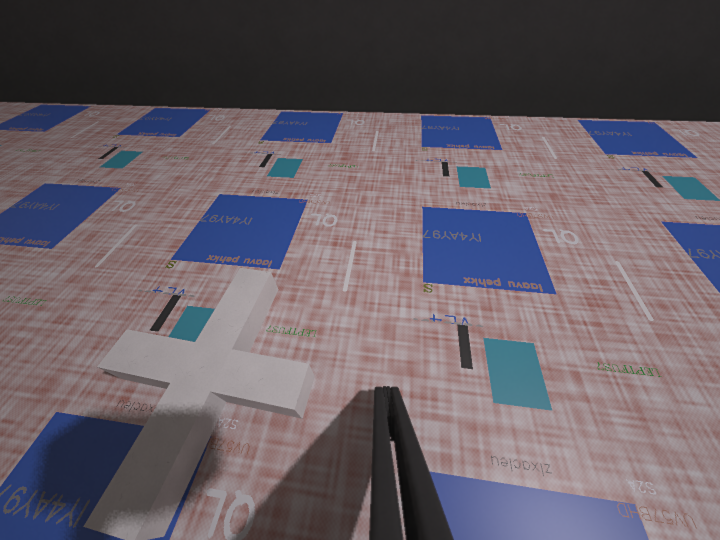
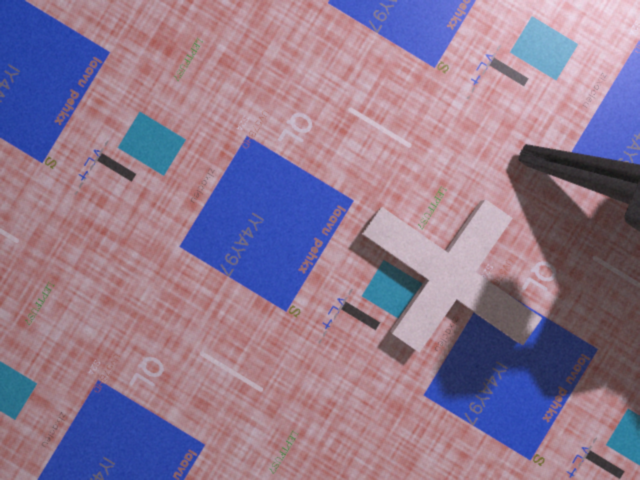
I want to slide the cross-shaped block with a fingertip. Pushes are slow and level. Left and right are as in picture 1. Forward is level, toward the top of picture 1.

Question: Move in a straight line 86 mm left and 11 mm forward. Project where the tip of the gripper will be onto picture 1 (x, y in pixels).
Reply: (234, 376)

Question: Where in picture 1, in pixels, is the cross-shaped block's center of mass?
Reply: (210, 371)

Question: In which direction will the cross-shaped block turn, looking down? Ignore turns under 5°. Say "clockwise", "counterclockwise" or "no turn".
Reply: no turn
